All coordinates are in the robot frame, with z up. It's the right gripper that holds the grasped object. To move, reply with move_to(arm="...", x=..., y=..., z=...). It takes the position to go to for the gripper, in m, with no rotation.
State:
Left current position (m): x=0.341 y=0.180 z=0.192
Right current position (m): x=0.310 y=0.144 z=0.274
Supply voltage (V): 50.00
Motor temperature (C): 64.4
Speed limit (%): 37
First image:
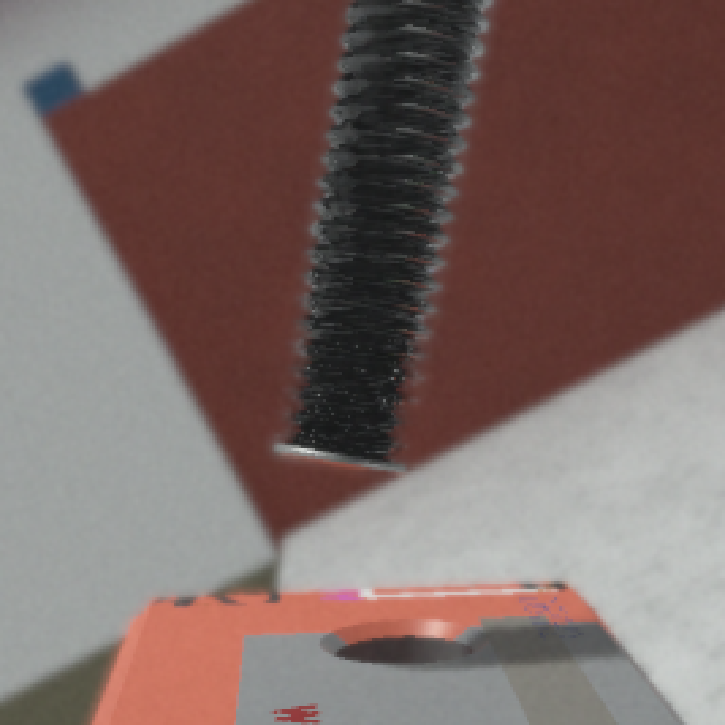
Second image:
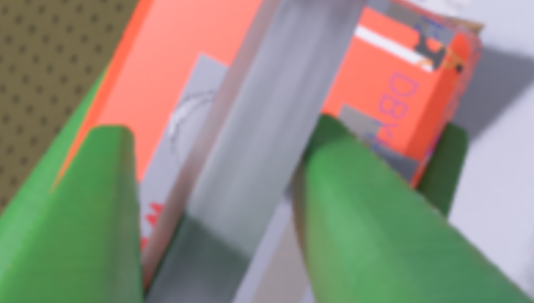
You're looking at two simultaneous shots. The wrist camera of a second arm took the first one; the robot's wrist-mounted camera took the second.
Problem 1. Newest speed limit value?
37%
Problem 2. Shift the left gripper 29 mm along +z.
move_to(arm="left", x=0.341, y=0.180, z=0.221)
